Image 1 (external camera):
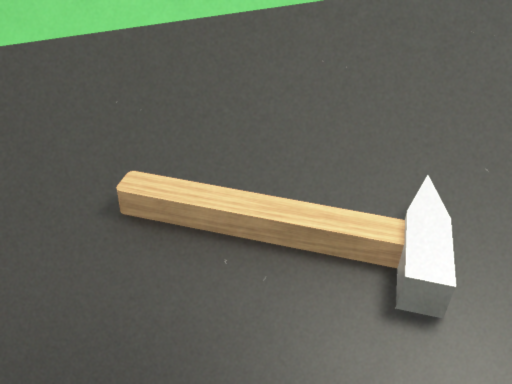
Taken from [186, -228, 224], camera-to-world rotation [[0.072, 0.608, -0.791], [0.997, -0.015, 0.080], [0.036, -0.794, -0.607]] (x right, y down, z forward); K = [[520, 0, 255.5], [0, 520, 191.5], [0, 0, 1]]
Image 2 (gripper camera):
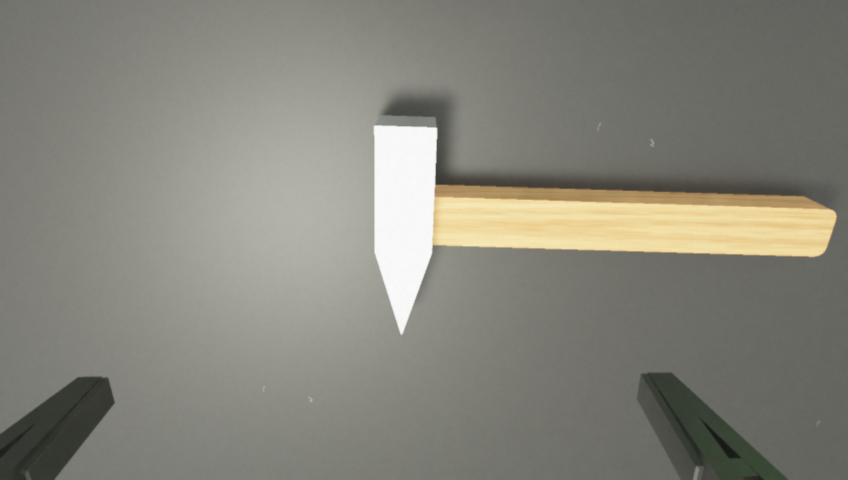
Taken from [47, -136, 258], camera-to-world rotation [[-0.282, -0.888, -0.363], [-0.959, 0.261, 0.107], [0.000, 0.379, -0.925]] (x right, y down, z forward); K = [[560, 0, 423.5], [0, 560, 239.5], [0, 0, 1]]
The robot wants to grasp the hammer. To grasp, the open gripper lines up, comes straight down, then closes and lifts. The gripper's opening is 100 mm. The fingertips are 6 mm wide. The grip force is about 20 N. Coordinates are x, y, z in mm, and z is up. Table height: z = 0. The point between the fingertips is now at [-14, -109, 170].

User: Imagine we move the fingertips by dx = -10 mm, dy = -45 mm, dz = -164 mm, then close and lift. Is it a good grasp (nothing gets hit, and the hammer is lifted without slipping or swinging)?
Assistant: No.

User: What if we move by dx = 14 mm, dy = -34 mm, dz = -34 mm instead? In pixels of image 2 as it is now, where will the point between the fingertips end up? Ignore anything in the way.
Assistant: [506, 214]

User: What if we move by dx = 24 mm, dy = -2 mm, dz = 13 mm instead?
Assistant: [330, 310]
